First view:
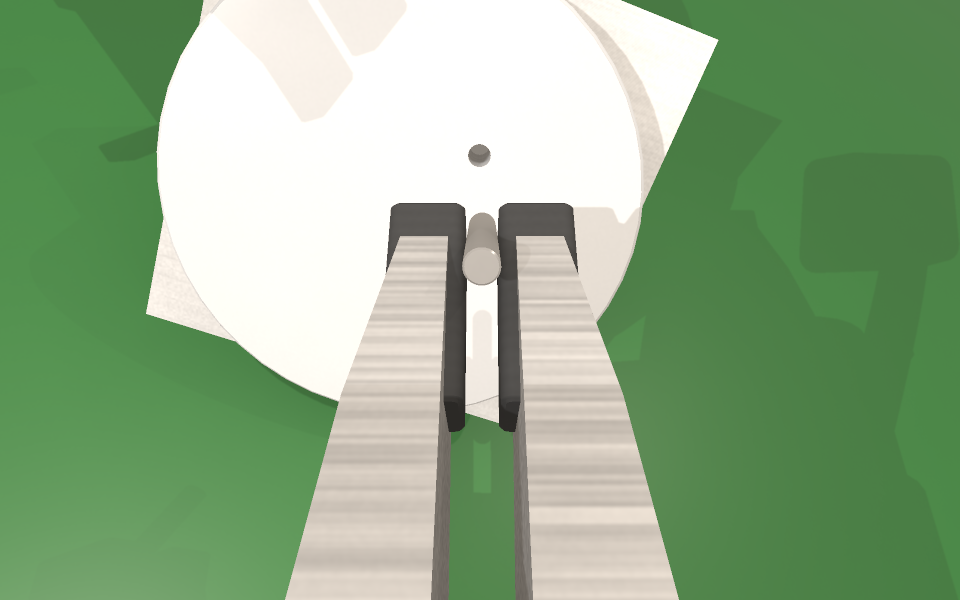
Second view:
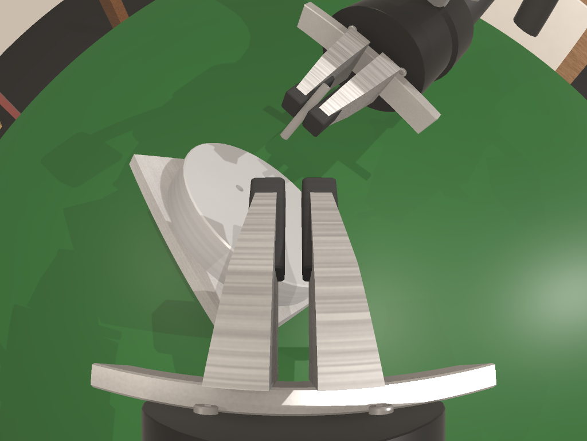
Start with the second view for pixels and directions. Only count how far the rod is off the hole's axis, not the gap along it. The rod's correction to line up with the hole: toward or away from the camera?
Toward
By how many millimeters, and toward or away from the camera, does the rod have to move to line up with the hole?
5.5 mm toward the camera.
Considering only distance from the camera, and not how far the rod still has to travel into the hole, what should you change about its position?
Move it closer to the camera
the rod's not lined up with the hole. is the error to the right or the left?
to the right
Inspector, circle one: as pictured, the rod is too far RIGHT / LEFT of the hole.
Right
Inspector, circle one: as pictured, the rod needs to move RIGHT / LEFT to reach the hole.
Left
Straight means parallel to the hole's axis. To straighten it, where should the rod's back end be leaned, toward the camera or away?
It should be leaned away from the camera.
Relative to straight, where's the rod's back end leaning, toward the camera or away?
It's leaning toward the camera.
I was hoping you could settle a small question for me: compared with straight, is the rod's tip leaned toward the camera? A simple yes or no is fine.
No
